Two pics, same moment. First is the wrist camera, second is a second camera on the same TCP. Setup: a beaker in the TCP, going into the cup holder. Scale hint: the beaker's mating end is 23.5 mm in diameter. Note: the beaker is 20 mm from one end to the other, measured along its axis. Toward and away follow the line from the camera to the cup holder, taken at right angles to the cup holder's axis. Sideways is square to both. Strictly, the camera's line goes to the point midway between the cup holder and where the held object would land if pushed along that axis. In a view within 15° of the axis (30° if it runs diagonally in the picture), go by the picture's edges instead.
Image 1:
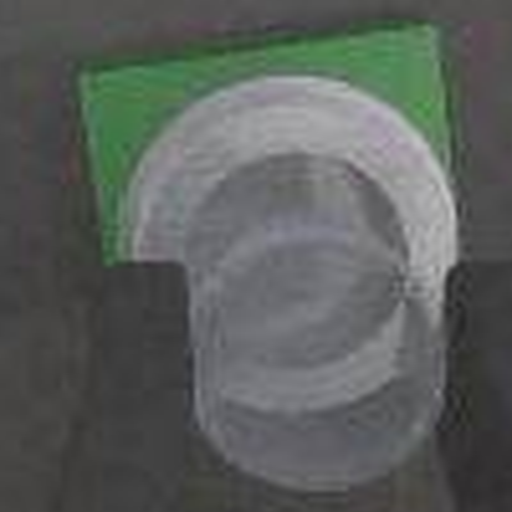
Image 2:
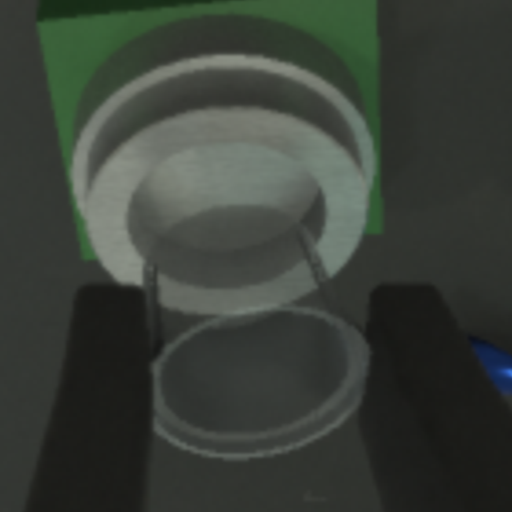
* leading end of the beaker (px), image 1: (311, 308)
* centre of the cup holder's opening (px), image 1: (296, 262)
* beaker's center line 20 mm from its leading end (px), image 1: (314, 360)
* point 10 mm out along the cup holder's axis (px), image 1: (306, 284)
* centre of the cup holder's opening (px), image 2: (226, 218)
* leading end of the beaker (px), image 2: (229, 268)
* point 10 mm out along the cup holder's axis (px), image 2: (230, 269)
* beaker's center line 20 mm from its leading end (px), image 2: (257, 383)
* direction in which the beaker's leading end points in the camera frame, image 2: [-0.10, -0.66, 0.75]
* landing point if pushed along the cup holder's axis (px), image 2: (224, 206)
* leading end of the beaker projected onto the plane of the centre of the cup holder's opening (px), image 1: (299, 279)

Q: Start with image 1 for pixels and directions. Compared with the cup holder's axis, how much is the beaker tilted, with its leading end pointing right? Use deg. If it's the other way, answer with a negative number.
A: 5

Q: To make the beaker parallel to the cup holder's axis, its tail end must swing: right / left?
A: right

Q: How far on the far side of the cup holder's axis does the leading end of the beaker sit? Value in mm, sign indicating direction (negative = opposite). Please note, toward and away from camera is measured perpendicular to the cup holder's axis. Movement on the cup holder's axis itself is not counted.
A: 2.3

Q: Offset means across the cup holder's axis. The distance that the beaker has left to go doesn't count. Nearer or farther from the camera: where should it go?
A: nearer

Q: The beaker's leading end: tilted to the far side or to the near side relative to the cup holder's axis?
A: far side

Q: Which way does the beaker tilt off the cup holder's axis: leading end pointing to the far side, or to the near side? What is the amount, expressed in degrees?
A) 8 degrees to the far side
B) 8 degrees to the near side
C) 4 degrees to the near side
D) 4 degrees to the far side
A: D
